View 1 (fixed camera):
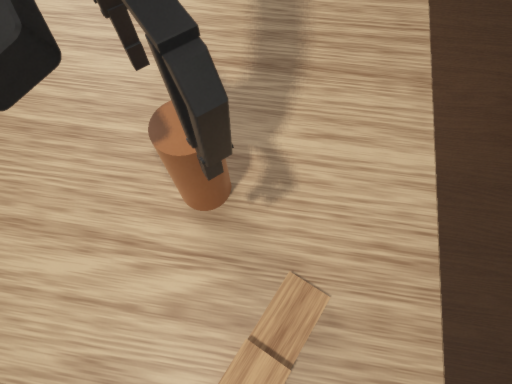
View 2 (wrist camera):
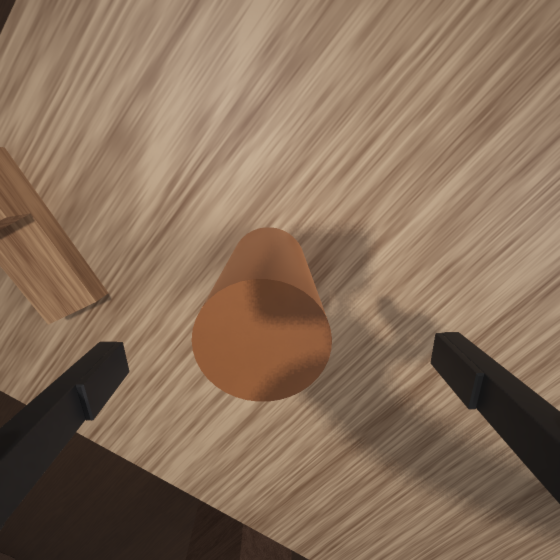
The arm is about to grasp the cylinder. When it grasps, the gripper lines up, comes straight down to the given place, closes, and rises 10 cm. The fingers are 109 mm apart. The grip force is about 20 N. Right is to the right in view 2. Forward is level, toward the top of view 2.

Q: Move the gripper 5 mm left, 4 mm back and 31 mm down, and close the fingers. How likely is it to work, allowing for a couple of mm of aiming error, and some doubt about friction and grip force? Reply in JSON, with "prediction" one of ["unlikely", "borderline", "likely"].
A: {"prediction": "likely"}

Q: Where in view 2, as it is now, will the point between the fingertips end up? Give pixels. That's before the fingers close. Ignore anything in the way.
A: (267, 323)

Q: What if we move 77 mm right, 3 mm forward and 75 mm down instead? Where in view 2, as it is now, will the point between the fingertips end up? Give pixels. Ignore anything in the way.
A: (407, 276)

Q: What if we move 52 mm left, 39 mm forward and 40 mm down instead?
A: (160, 225)
